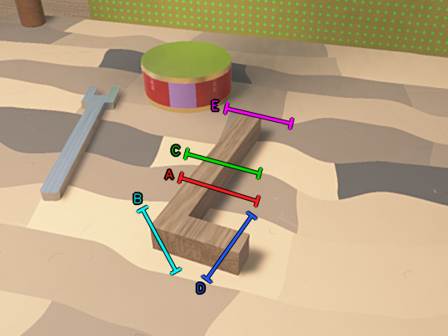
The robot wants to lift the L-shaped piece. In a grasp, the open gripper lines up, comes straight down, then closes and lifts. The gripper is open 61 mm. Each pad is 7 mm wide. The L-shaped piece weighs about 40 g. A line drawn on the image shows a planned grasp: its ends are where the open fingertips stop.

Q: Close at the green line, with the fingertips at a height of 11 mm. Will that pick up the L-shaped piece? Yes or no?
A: Yes
